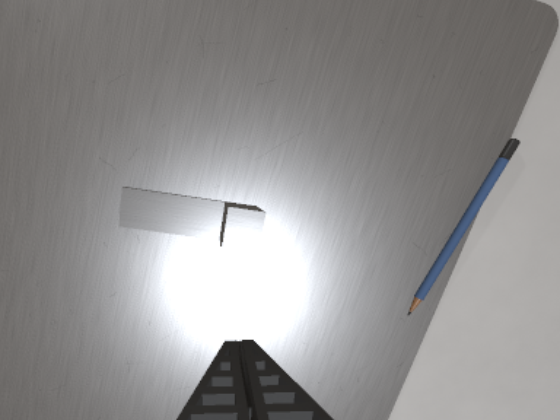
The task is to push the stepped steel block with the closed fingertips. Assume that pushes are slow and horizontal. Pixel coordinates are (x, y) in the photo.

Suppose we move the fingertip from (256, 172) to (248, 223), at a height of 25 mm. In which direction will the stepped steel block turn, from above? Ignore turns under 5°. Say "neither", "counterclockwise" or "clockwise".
clockwise
